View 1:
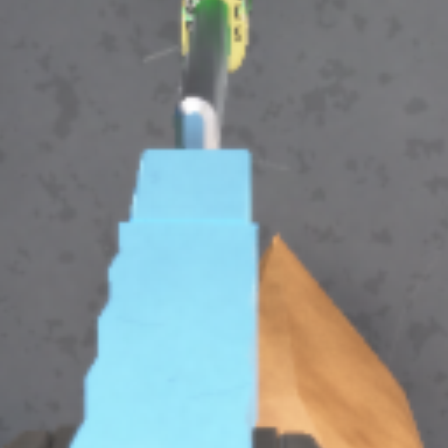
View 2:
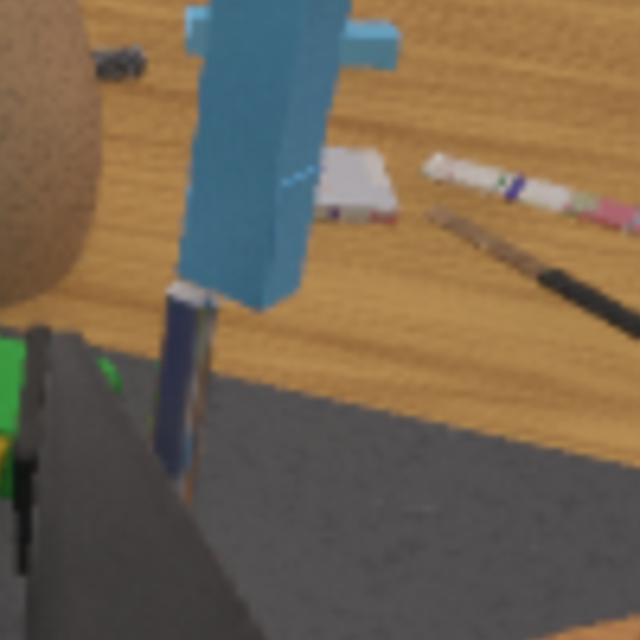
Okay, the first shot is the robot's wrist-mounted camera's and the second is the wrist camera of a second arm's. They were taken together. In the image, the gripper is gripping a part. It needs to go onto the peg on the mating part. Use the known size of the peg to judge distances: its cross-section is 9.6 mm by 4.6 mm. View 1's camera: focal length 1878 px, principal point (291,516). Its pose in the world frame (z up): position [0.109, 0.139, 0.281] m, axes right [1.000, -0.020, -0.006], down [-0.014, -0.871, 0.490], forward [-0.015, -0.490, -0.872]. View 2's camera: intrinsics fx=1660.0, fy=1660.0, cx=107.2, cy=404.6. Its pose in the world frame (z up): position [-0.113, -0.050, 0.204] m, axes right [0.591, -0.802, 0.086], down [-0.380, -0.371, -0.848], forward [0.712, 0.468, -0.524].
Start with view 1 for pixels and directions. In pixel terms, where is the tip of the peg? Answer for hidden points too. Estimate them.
(194,143)
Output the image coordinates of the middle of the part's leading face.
(198,221)
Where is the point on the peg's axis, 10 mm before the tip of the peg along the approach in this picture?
(190,172)
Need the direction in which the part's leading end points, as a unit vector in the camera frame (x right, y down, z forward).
[0.00, -0.49, 0.87]
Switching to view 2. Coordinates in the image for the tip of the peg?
(194,290)
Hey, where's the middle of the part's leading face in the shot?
(237,283)
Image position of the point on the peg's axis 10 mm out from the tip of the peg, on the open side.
(201,235)
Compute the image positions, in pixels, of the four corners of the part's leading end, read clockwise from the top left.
(173,276), (215,254), (302,290), (261,314)
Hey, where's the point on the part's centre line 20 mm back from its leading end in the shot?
(255,168)
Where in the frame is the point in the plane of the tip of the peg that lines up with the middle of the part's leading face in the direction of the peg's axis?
(234,306)
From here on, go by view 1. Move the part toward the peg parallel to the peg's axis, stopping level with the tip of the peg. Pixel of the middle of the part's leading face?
(199,209)
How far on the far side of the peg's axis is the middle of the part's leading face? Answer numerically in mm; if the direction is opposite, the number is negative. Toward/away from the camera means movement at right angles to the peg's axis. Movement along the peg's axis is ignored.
7.6
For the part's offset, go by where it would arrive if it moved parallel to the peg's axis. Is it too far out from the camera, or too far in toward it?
Too far out from the camera, 7.6 mm.
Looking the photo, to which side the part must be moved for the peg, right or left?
Left
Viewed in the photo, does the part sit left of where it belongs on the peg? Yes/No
No
